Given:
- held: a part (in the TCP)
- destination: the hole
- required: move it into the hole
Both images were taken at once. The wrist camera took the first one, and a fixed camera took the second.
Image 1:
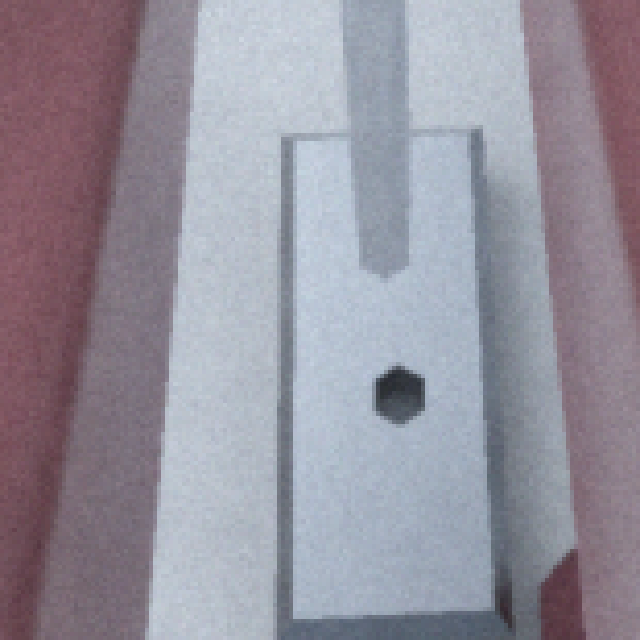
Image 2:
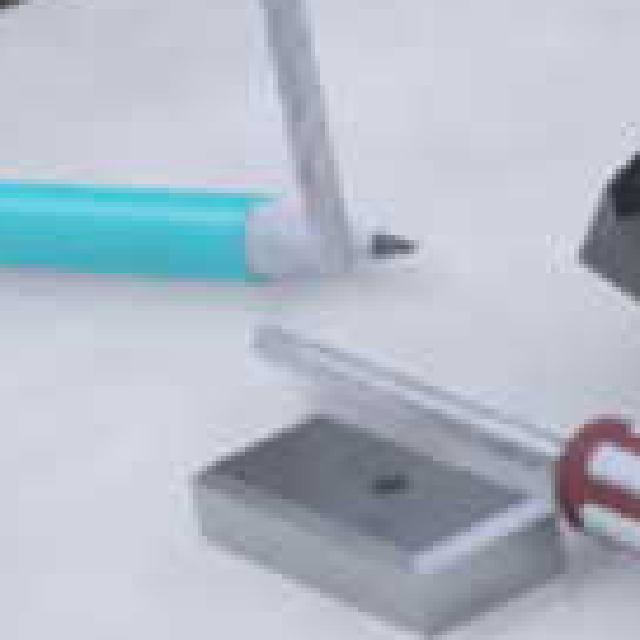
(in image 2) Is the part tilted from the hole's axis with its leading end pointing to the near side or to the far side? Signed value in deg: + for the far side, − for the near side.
-1
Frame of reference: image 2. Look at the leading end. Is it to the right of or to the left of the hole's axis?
Left
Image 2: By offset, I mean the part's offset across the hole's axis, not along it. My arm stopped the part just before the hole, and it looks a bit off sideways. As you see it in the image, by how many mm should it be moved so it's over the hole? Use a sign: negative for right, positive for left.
-1.5 mm
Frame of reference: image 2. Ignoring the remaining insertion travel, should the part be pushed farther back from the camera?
No.
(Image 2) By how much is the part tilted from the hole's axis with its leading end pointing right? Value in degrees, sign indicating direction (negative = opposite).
0
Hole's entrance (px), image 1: [399, 395]
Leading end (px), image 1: [384, 253]
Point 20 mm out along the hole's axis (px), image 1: [395, 318]
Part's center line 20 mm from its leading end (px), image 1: [380, 155]
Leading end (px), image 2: [336, 272]
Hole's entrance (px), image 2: [390, 485]
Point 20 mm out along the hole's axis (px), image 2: [363, 352]
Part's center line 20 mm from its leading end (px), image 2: [308, 133]
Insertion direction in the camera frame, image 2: [0.17, 0.89, 0.43]
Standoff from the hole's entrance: 0.0317 m
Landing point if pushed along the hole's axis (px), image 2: [379, 485]
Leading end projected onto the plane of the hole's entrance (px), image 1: [391, 380]
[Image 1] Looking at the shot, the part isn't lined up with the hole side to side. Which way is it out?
Left
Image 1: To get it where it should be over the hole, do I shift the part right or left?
right
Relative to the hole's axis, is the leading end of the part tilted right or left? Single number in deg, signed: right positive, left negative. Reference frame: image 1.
0
